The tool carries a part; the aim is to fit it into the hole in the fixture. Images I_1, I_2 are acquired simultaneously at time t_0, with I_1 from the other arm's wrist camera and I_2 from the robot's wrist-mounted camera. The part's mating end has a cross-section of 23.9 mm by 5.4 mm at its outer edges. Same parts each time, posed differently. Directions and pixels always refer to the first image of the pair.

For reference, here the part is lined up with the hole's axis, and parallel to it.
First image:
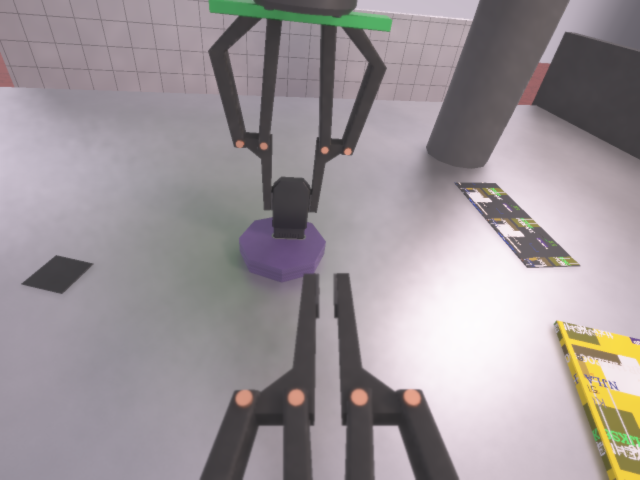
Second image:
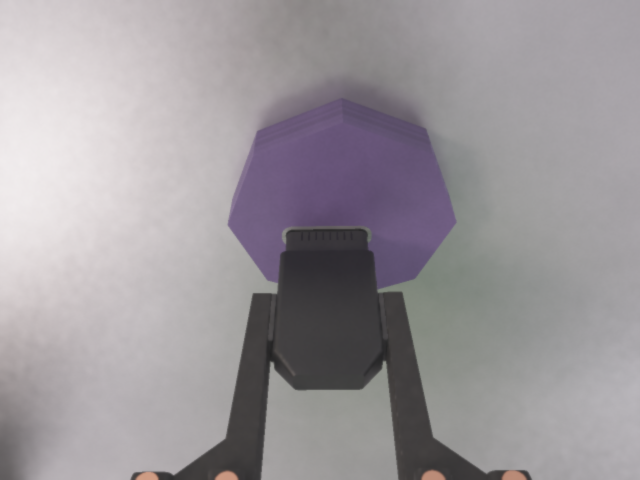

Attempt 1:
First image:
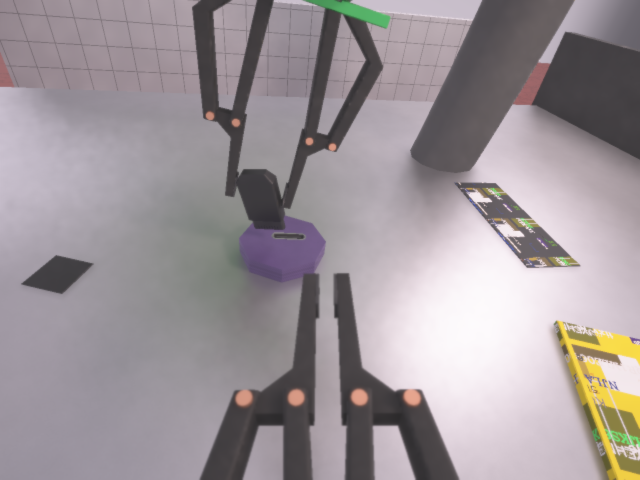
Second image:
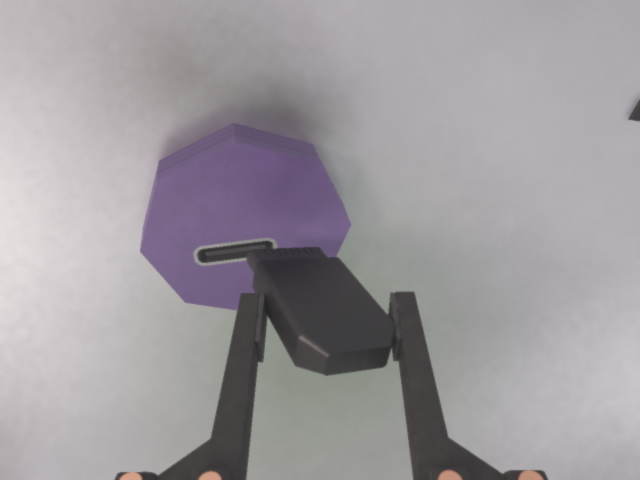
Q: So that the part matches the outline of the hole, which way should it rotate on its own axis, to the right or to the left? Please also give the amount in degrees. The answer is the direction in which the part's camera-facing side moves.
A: Right, 14.2°
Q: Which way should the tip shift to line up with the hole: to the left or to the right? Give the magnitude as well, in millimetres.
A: Right, 14.5 mm
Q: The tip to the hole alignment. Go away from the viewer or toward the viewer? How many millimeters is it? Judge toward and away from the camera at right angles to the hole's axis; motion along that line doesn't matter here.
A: Away, 5.7 mm
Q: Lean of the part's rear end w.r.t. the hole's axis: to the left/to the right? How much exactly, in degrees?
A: Left, 12.7°
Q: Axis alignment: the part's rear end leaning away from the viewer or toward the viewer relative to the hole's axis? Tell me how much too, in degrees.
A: Toward, 6.3°
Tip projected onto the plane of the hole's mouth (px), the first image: [269, 239]
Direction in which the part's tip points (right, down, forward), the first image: [0.11, 0.70, 0.71]
